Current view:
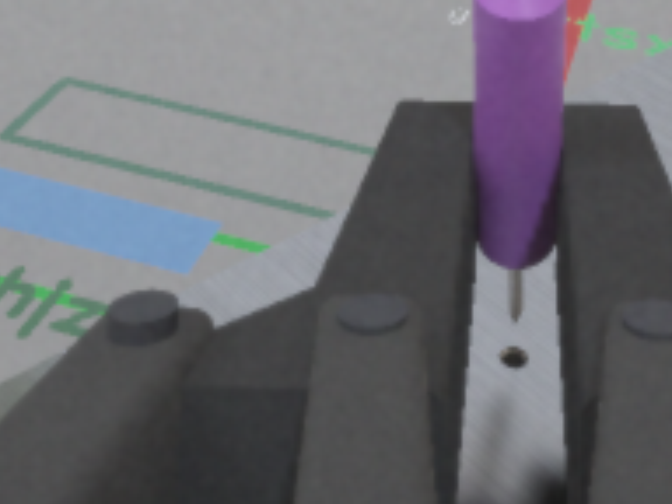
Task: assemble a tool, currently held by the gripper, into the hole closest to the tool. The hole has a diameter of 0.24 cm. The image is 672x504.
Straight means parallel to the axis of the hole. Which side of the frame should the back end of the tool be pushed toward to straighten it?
Right
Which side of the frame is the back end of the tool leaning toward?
Left
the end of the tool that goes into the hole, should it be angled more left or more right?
left
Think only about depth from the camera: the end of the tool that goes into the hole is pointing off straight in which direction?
Away from the camera
